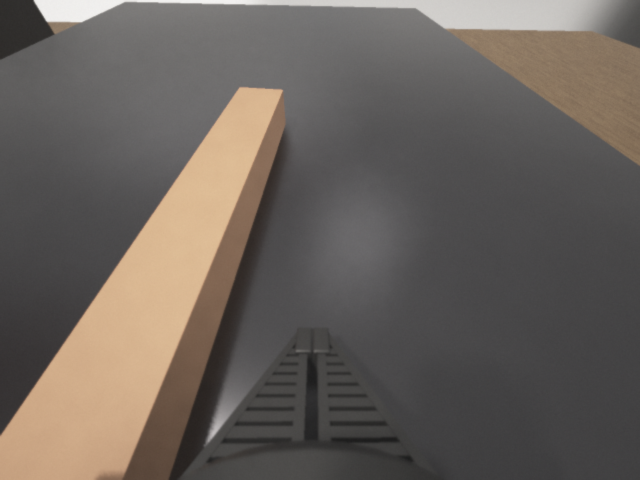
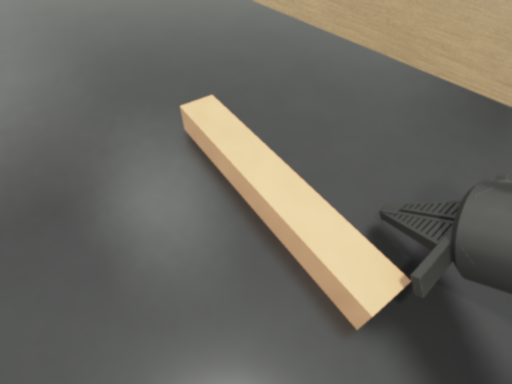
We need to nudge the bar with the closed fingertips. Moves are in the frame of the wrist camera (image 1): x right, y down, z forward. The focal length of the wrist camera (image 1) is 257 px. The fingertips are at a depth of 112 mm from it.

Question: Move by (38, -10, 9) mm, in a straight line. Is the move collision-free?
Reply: Yes.
